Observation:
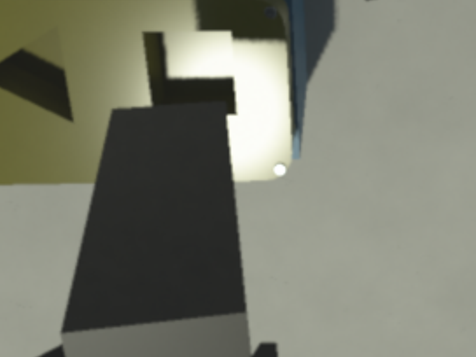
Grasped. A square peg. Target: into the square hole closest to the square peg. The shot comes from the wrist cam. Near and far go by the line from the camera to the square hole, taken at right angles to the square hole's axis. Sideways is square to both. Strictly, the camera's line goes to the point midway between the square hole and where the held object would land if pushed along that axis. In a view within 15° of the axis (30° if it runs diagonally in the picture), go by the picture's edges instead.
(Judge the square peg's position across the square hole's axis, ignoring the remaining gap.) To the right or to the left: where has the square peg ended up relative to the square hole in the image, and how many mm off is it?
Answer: To the right, 8.0 mm
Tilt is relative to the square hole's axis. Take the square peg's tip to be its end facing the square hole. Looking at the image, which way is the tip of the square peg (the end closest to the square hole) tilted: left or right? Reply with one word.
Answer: left
